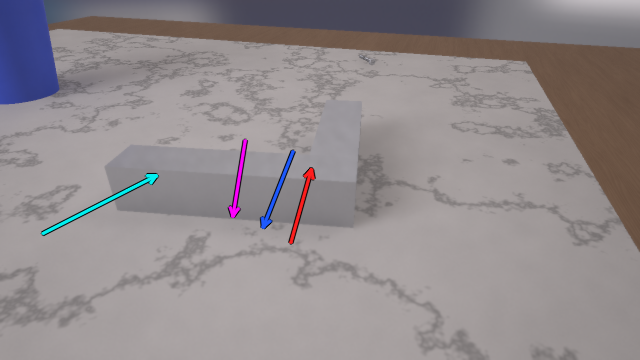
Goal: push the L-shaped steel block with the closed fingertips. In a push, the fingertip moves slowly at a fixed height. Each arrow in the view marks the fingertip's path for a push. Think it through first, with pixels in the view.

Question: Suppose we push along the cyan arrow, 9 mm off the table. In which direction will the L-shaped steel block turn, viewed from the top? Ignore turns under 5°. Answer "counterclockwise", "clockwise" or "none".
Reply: Center of mass: (283, 165)
Path: (43, 233) to (156, 175)
Looking along the push, its line passes 60 mm left of the center of mass.
Pushing on the left turns it clockwise.
Answer: clockwise
